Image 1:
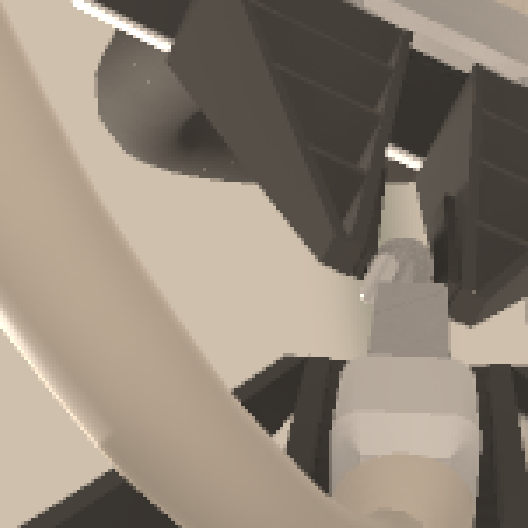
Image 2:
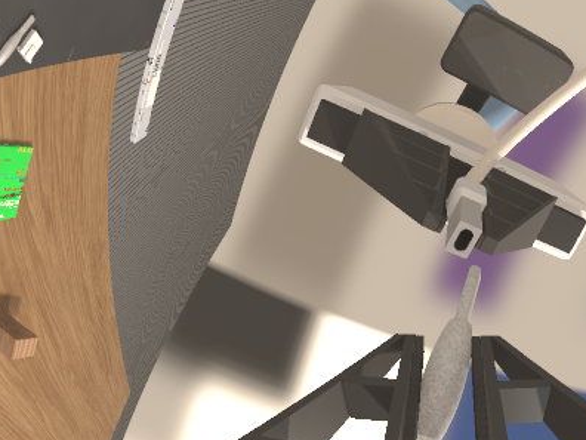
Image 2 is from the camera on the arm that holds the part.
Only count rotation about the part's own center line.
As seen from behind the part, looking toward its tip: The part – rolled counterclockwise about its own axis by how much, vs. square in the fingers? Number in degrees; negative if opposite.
+3

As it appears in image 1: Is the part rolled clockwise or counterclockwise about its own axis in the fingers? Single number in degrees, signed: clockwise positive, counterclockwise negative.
+3

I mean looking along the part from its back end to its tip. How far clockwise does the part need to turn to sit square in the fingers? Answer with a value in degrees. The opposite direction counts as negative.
+3
